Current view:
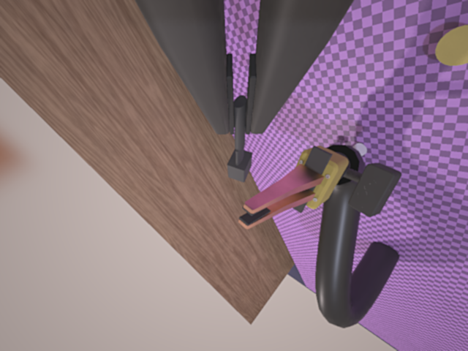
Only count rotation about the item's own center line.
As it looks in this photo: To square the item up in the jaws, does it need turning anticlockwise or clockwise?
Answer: Anticlockwise
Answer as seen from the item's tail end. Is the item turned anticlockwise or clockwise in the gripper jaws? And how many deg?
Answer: 22° clockwise
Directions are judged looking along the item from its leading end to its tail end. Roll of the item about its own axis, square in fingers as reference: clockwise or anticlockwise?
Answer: Anticlockwise
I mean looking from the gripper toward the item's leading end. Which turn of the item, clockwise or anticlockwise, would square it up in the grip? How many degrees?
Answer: 22° anticlockwise
